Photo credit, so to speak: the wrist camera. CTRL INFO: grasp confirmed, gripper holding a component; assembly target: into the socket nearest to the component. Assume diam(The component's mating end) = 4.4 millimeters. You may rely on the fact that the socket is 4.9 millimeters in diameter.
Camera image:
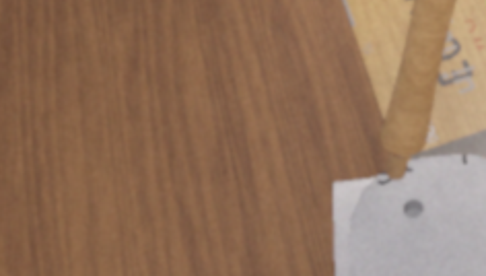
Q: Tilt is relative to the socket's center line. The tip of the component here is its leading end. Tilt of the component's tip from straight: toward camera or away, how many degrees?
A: Toward, 7°

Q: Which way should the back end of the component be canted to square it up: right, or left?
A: It should be canted left.

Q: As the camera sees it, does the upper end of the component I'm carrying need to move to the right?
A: No

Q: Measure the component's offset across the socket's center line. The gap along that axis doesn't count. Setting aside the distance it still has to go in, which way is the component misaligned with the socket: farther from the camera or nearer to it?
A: Farther

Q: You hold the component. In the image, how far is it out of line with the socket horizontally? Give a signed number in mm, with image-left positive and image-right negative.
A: +3.6 mm

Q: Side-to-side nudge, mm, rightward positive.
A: 3.6 mm

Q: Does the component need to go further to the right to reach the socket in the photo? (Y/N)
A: Y
